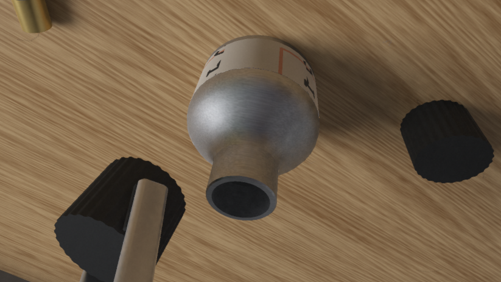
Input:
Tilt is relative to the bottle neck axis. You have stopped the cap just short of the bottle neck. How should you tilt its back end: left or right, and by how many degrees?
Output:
Right, 10°
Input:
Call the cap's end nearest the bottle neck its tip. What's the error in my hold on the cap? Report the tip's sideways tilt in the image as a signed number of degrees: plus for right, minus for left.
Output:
10°
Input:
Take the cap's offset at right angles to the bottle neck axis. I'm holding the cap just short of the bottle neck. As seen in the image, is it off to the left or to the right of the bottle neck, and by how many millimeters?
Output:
To the left, 35.5 mm
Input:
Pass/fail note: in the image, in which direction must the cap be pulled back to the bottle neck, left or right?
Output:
Right
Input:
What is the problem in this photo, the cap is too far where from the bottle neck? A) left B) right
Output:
A
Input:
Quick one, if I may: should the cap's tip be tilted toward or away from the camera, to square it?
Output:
Toward
